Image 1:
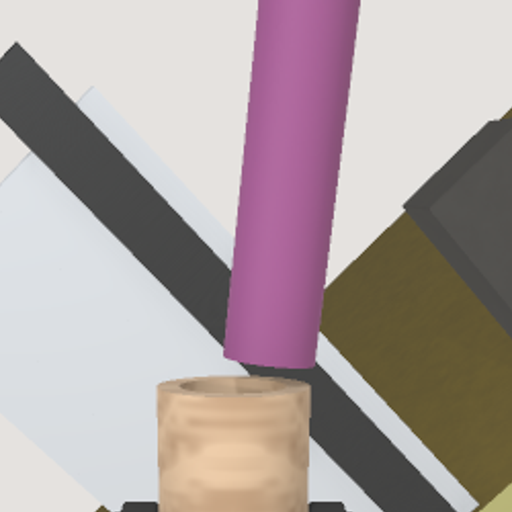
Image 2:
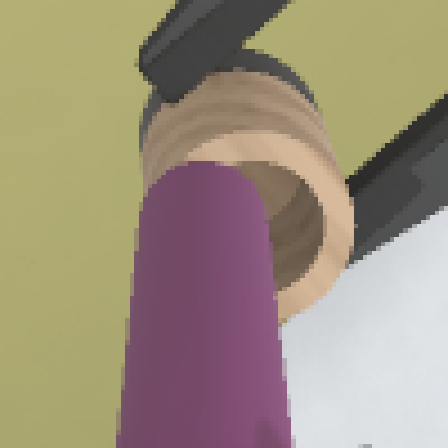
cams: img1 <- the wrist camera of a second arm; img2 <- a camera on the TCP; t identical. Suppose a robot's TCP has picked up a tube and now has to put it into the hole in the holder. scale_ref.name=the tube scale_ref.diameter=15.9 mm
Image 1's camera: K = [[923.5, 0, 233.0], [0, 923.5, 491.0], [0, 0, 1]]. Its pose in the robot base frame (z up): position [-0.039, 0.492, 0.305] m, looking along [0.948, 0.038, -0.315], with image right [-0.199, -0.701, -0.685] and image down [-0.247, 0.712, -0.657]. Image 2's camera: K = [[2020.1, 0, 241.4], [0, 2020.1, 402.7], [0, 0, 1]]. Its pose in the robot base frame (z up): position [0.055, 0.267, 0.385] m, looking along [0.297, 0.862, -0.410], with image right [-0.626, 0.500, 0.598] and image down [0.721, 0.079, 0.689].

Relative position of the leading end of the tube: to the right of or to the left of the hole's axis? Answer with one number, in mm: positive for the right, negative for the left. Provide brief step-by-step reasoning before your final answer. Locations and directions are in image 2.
Tip at (202, 223), hole at (252, 230)
Gap along the axis ≈ 3.8 mm
Pushed straight in, it lands at (201, 212)
Its miss has a component of 46.5 px to the left
Scale that way ≈ 7.98 px/mm
Offset = 46.5 / 7.98 = 5.8 mm
Answer: -5.8
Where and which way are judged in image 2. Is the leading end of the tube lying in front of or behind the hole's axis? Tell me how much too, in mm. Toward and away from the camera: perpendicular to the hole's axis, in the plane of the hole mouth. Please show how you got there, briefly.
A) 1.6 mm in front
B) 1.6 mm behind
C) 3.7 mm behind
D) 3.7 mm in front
Image 2: tip at (202, 223), hole at (252, 230)
Image 1: tip at (269, 360), hole at (233, 385)
Let g be the gap along the axis, d the offset away from image 2's camera, and s the offset to the right in image 2
s ≈ -5.8 mm
In image 2 it looks -2.2 mm out along the axis: 0.37 g + 0.93 d + 0.03 s = -2.2
In image 1 it looks 4.3 mm out along the axis: 0.99 g + 0.07 d - 0.12 s = 4.3
Solving: g = 3.9 mm, d = -3.7 mm
Answer: D
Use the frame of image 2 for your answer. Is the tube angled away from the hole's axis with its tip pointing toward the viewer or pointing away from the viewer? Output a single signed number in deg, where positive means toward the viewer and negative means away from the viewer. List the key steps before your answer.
If it were straight, the tube would be seen about 21° from end-on
It's seen about 16° from end-on
Its back end leans 21 - 16 = 5° toward the viewer, so its tip points away from the viewer
Answer: -5
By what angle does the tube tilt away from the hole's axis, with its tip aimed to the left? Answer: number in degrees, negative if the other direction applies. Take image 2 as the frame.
-2
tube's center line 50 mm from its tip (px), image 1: (304, 44)
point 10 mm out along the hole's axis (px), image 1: (233, 325)
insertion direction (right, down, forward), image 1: [0.00, 0.97, 0.25]
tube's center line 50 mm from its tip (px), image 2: (204, 361)
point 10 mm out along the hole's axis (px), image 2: (259, 260)
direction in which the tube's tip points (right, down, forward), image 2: [-0.02, -0.36, 0.93]
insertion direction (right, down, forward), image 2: [-0.08, -0.44, 0.90]
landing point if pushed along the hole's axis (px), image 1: (268, 383)
